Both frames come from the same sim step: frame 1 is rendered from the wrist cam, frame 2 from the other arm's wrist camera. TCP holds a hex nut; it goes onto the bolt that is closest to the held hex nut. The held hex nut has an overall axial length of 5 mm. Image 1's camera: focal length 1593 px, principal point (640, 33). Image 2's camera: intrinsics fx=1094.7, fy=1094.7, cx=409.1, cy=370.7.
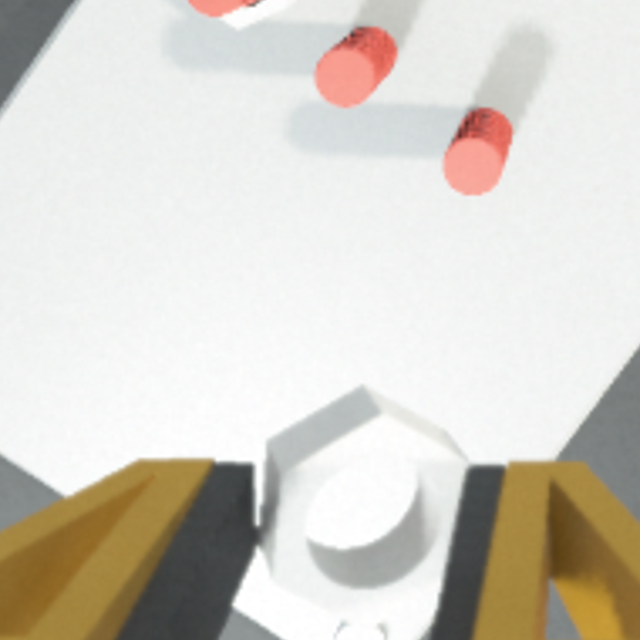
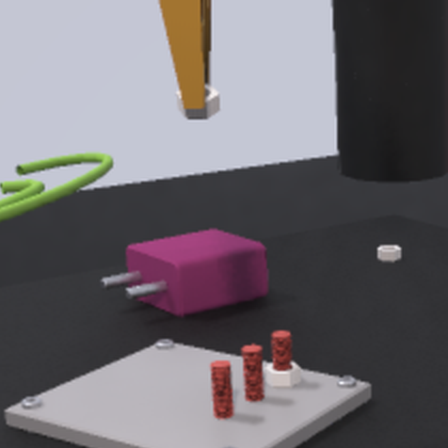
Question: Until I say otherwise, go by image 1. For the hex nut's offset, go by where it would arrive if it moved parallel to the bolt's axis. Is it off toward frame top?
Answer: No
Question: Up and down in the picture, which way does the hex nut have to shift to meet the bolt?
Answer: Up
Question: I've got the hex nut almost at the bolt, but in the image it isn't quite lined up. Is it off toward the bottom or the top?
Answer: bottom
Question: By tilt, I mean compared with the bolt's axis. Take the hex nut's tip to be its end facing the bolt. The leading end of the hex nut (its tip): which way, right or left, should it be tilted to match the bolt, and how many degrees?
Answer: Right, 21.2°
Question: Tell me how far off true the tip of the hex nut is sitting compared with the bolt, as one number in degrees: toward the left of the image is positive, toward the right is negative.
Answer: 21.2°
